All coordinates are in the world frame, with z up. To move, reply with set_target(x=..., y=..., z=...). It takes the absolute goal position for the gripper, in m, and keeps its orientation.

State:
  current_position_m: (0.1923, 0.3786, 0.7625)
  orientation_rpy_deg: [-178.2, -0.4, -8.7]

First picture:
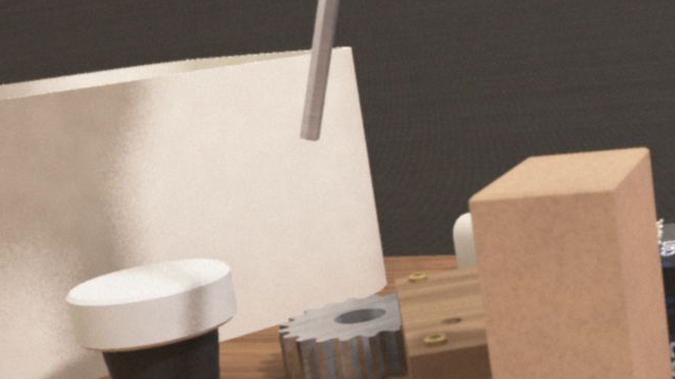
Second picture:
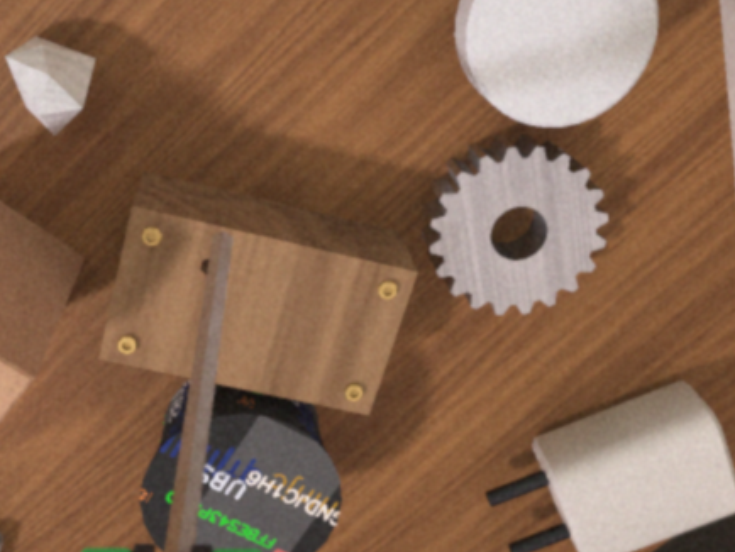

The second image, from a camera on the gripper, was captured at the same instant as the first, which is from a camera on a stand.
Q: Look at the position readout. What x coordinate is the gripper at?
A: 0.1923
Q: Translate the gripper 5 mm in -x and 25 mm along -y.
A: set_target(x=0.1873, y=0.3536, z=0.7625)
